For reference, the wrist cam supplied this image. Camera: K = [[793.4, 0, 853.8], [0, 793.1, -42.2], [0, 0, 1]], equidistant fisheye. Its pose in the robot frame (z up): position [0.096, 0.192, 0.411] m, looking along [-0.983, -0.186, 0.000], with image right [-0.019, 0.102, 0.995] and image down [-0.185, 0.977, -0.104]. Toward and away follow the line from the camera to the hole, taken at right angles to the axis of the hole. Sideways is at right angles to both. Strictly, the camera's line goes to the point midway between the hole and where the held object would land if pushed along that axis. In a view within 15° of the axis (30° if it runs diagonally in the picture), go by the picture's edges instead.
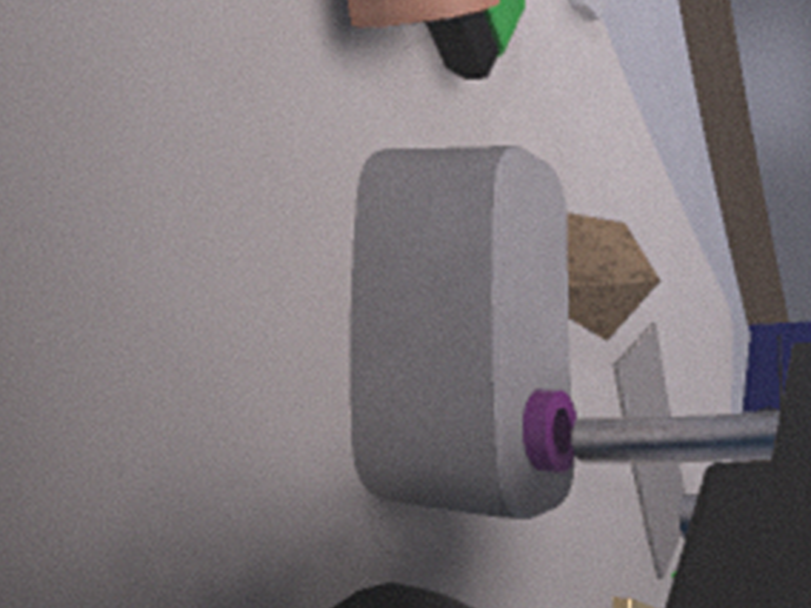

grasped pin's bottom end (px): (581, 440)
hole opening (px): (562, 431)
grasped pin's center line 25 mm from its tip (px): (736, 437)
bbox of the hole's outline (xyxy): [552, 407, 572, 455]
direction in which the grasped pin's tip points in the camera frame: [-0.99, 0.11, -0.04]
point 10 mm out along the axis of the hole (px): (621, 434)
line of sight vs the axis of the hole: 66.8°
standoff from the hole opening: 2.9 mm
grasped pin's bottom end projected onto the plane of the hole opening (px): (564, 439)
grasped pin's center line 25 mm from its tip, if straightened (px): (735, 442)
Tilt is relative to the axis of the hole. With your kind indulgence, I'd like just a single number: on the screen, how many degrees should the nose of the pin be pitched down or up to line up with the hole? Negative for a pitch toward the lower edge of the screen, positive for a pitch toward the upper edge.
+1.9°
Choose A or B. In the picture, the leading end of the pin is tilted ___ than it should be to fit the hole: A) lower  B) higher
A
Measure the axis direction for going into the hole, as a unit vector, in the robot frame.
[0.00, 0.00, -1.00]
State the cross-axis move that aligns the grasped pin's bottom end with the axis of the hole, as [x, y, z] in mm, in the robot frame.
[0.3, -1.6, 0.0]
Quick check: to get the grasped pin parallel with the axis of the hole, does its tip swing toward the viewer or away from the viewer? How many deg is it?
away, 1.7°
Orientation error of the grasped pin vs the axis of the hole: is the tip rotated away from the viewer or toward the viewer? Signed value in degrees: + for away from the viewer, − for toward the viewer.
-1.7
